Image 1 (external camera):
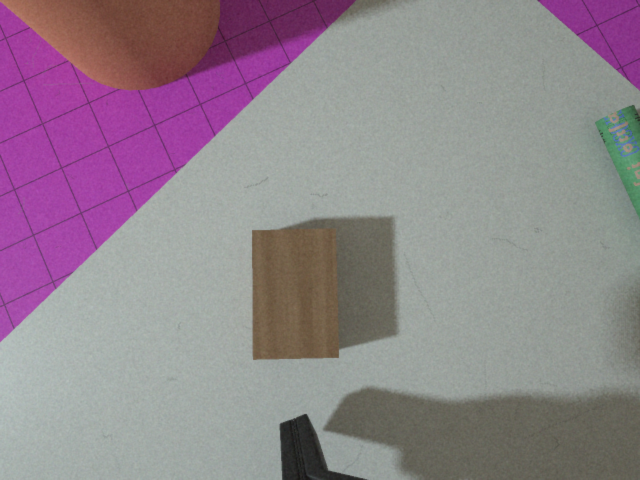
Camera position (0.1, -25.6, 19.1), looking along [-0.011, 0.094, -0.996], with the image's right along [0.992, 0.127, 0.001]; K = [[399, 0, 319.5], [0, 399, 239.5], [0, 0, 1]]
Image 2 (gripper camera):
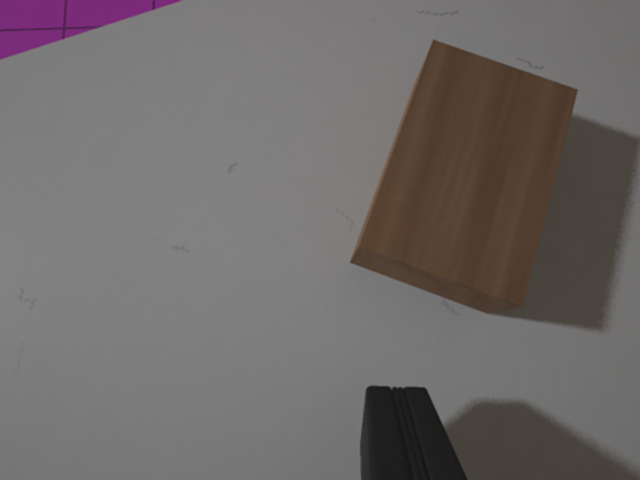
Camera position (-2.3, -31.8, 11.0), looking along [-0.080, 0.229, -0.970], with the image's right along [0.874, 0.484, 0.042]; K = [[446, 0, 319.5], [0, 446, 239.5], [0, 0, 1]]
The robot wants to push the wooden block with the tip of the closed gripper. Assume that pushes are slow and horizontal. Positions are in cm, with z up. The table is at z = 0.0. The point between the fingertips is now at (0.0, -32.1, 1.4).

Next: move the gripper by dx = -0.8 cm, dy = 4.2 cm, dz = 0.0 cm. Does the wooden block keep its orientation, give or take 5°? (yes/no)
yes
